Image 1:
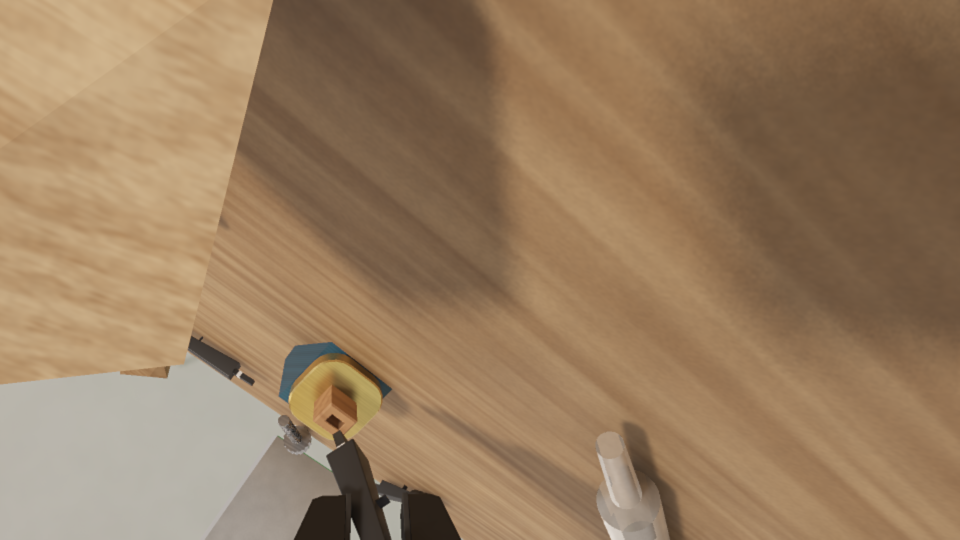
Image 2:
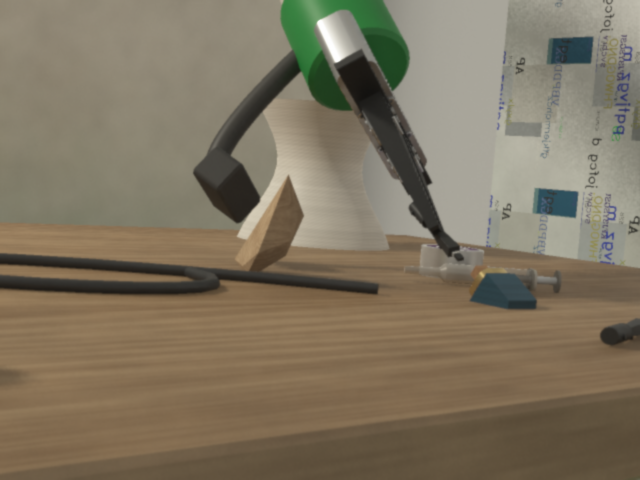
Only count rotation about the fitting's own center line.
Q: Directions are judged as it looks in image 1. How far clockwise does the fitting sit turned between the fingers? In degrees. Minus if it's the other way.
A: -32

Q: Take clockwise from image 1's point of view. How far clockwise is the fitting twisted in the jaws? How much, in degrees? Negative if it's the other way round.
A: -32
